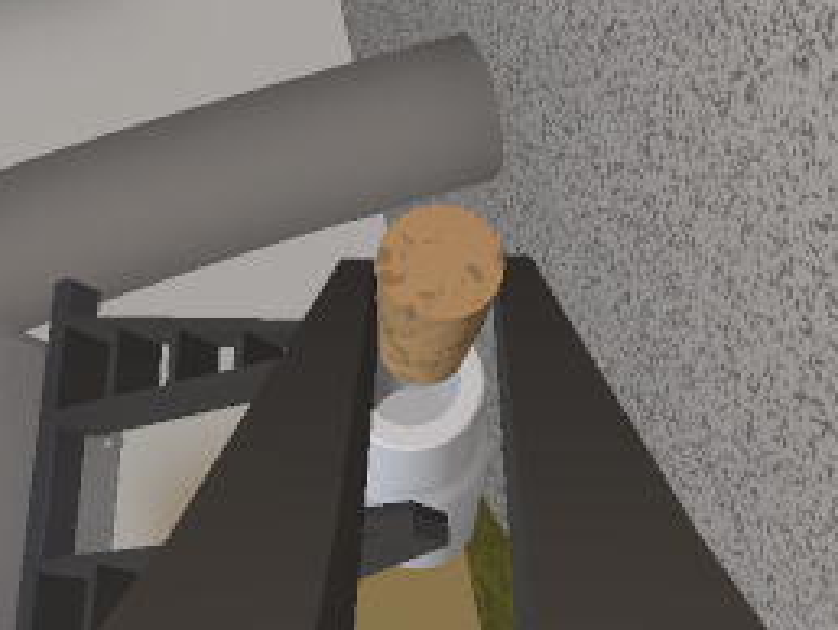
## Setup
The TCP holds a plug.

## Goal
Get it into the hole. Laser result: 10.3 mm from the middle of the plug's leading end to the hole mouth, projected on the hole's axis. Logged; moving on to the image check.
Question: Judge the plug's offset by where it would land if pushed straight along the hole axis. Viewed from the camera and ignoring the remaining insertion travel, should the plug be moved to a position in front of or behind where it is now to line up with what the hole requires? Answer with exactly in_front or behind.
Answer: in_front
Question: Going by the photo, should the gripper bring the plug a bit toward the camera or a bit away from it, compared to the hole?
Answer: A bit toward the camera, 1.2 mm.
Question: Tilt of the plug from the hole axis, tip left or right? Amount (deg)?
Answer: 5 degrees left
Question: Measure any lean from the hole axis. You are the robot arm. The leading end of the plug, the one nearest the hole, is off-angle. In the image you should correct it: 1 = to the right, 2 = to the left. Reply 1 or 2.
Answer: 1
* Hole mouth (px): (410, 378)
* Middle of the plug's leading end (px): (422, 344)
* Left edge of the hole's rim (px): (360, 380)
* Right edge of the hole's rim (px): (460, 376)
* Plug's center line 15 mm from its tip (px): (432, 299)
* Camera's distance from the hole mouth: 15.9 cm
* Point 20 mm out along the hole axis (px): (407, 326)
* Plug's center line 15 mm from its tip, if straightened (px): (421, 300)
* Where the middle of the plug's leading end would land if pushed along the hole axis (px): (423, 370)
